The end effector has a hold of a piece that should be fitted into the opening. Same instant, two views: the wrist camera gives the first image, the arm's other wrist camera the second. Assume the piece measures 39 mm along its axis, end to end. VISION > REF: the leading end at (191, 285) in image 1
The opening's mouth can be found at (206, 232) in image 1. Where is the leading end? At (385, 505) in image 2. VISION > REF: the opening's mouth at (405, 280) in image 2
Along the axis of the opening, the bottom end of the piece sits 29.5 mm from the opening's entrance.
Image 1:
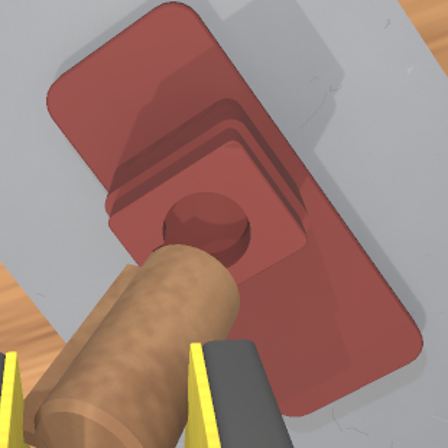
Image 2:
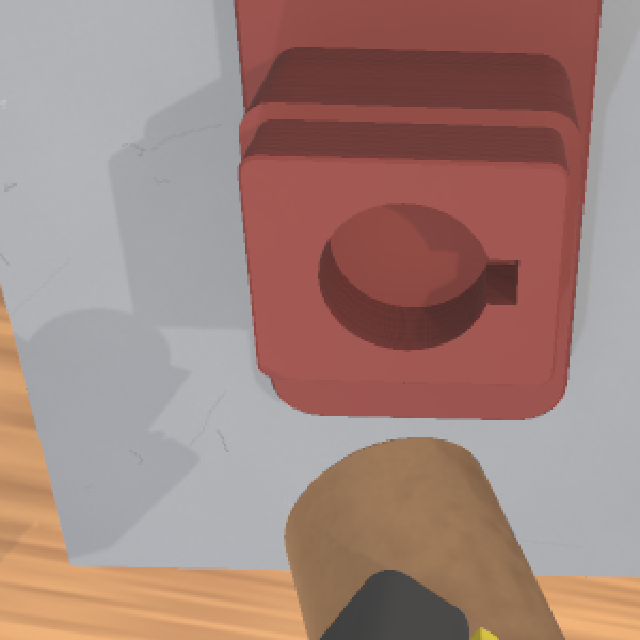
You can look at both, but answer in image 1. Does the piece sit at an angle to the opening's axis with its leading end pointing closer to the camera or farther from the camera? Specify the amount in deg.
8 deg closer
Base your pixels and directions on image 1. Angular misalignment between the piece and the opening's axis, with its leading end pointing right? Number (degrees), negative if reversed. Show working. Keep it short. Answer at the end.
Leading end at (191, 285)
30 mm back along its center line: (117, 410)
If it were straight, that would be at (191, 400)
The difference has a component of 74.9 px left
At about 7.27 px/mm, that's 74.9 / 7.27 = 10.3 mm
Its back end leans asin(10.3 / 30) = 20° that way, so its leading end points right
Answer: +20
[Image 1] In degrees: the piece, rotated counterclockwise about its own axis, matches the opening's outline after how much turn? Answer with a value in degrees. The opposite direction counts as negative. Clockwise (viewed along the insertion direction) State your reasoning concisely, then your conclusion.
Across its leading end, its midline runs from (143, 273) to (243, 298)
Matched to the opening, that would run from (153, 299) to (234, 270)
So it's rolled about 34° clockwise
Answer: +34
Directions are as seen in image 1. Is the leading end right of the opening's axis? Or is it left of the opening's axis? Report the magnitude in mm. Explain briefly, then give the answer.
Leading end at (191, 285), opening at (206, 232)
Gap along the axis ≈ 29.5 mm
Pushed straight in, it lands at (192, 216)
Its miss has a component of 13.7 px left
Scale that way ≈ 4.57 px/mm
Offset = 13.7 / 4.57 = 3.0 mm
Answer: 3.0 mm left
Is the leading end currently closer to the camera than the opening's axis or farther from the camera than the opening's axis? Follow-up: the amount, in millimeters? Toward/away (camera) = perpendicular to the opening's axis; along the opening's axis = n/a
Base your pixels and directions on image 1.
3.9 mm closer
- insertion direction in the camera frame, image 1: [0.12, -0.25, 0.96]
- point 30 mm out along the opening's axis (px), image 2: (379, 467)
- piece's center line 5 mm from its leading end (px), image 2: (401, 549)
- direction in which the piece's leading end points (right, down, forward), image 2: [-0.36, -0.54, 0.76]
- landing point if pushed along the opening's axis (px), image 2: (408, 316)
